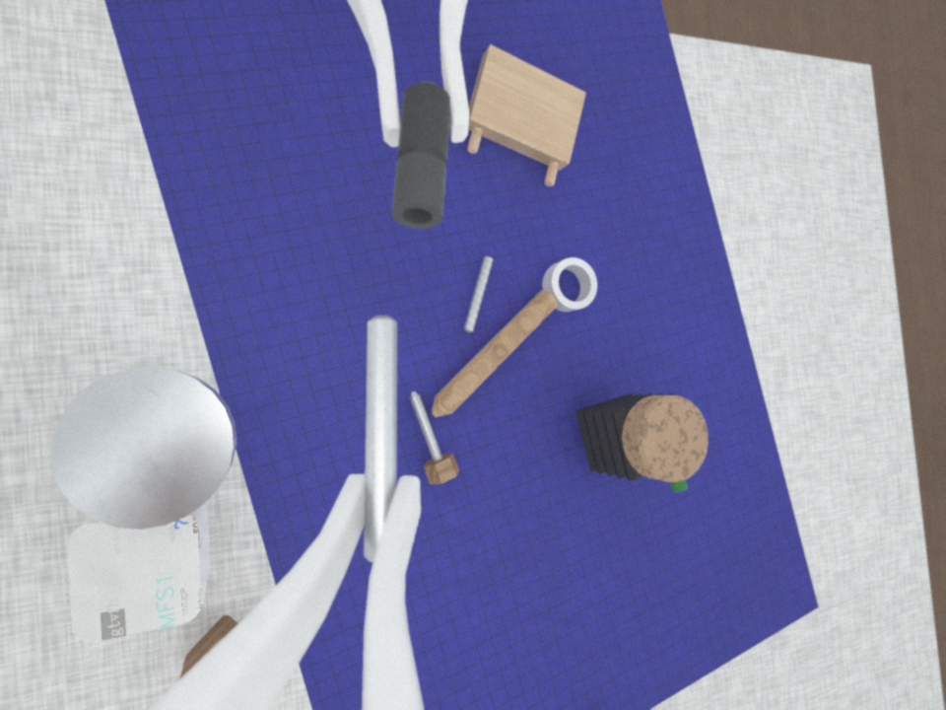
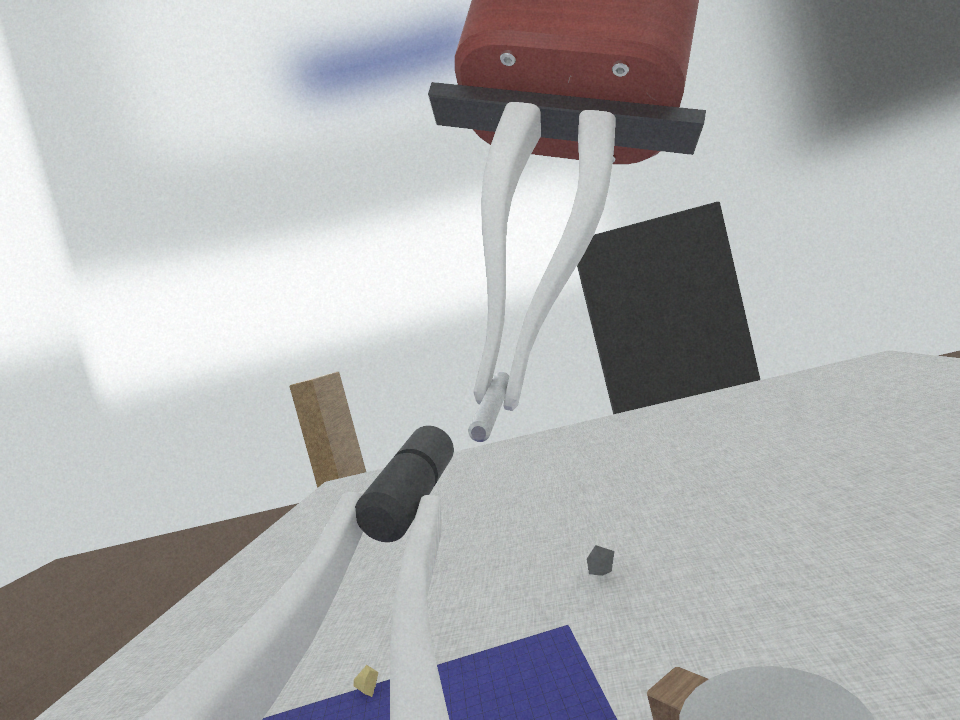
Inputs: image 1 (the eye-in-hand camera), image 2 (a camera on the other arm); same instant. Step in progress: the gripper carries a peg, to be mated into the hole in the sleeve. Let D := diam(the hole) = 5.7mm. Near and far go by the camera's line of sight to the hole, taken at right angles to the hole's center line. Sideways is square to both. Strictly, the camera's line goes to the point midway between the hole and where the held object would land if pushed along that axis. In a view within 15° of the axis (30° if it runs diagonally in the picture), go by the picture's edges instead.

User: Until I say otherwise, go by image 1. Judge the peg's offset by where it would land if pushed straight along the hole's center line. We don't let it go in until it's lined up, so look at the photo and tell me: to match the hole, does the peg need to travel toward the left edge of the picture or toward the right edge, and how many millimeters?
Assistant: Toward the right edge, 4.6 mm
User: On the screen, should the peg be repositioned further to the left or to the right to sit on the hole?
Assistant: It should be repositioned further to the right.
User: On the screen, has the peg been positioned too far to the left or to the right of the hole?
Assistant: It has been positioned too far to the left.
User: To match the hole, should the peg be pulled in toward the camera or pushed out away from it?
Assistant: Pulled in
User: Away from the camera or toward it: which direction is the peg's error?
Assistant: Away from the camera.
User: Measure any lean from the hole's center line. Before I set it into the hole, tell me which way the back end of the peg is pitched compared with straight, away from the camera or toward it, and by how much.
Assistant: Away from the camera by 3°
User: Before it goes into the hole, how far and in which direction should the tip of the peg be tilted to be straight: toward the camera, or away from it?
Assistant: 3° away from the camera
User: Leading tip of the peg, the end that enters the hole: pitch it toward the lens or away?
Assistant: Away
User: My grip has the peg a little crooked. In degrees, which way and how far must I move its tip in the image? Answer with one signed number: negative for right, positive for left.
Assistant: -5°
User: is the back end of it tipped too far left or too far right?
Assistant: right
